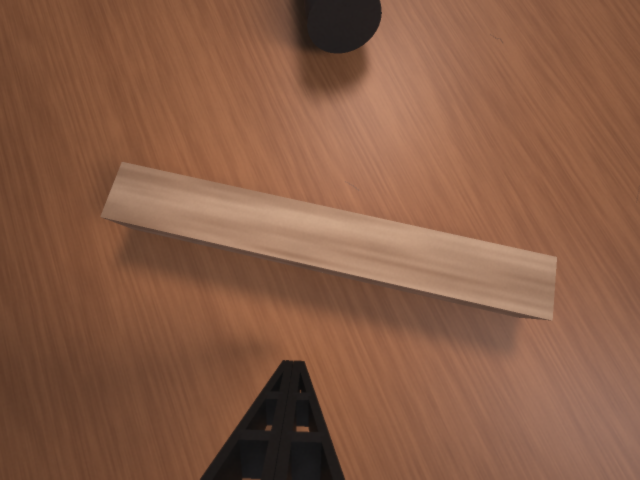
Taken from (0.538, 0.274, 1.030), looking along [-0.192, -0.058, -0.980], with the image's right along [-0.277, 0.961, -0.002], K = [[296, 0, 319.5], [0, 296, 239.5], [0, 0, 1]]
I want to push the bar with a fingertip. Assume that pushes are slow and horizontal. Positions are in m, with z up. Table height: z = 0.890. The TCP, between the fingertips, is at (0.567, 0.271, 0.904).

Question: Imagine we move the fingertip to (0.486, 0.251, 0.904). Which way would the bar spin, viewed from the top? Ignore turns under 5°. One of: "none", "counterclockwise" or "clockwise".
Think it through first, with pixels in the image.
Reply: The push goes from (293, 367) to (304, 173).
In the image, it goes mostly up.
The center of mass is at (324, 241).
The push's line passes left of the center of mass.
Pushing up, left of the center of mass, turns it clockwise.
Answer: clockwise

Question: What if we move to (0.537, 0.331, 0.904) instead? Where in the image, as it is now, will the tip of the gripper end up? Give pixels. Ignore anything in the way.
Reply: (457, 337)

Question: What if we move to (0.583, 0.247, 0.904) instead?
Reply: (222, 393)
